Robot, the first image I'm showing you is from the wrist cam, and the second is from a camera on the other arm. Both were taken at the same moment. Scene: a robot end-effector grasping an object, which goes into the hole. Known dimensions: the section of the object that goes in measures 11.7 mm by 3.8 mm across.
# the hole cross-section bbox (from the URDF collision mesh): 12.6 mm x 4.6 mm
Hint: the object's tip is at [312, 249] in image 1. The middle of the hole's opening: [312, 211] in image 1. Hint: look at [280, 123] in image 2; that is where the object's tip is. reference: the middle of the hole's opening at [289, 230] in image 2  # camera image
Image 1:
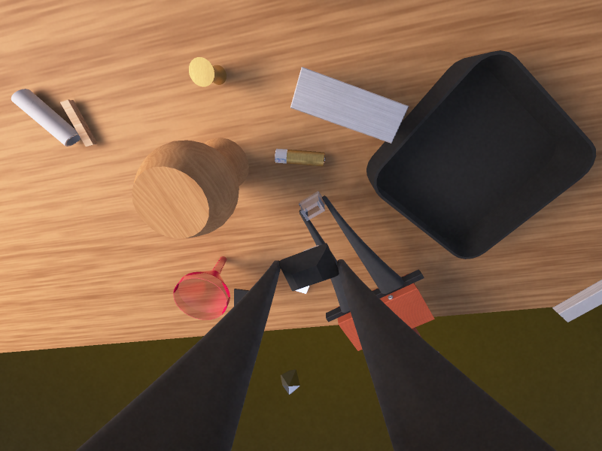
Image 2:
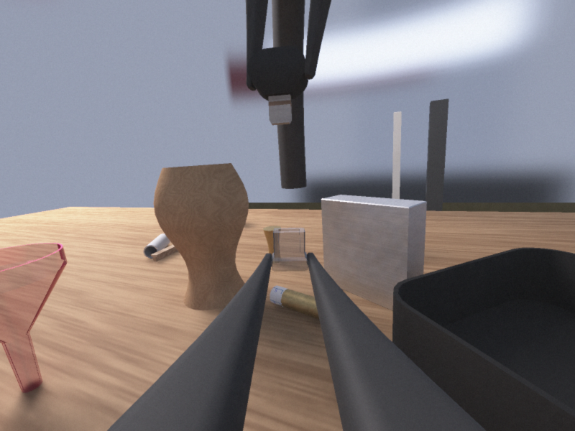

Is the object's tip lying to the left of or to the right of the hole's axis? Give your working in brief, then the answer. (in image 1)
Tip at [312, 249], hole at [312, 211]
Gap along the axis ≈ 59.9 mm
Pushed straight in, it lands at [310, 215]
Its miss has a component of 2.2 px left
Scale that way ≈ 1.16 px/mm
Offset = 2.2 / 1.16 = 1.9 mm
Answer: Left
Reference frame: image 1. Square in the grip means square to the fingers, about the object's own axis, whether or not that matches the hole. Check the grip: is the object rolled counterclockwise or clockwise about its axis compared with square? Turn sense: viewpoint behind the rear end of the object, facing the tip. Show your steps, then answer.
Across its tip, its midline runs from [305, 252] to [318, 247]
Square in the fingers, that would run from [304, 249] to [319, 249]
So it's rolled about 23° counterclockwise
Answer: Counterclockwise
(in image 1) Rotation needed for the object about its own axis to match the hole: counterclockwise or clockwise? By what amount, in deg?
Counterclockwise, 8°
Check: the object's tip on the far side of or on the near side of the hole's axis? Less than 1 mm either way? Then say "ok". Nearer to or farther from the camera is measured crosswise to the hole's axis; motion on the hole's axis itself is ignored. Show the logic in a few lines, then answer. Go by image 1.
Image 1: tip at [312, 249], hole at [312, 211]
Image 2: tip at [280, 123], hole at [289, 230]
Let g be the gap along the axis, d the offset away from image 1's camera, and s the offset to the right in image 1
s ≈ -1.9 mm
In image 1 it looks 25.3 mm out along the axis: 0.37 g + 0.93 d + 0.01 s = 25.3
In image 2 it looks 57.2 mm out along the axis: 0.97 g - 0.23 d - 0.13 s = 57.2
Solving: g = 59.6 mm, d = 3.5 mm
Answer: Far side
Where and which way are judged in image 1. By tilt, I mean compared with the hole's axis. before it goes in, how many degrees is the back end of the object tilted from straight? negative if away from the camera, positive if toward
+7°
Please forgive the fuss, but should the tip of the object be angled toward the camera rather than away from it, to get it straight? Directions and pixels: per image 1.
Yes
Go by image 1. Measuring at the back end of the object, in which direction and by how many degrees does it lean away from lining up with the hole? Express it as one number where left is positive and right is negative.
+5°
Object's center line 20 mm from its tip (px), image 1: [309, 262]
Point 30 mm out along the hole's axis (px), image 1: [313, 225]
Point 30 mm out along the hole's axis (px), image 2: [288, 179]
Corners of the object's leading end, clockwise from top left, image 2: [271, 123], [289, 122], [290, 123], [272, 125]
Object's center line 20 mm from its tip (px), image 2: [279, 85]
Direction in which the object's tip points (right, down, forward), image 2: [0.03, 1.00, 0.06]
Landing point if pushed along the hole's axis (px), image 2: [283, 231]
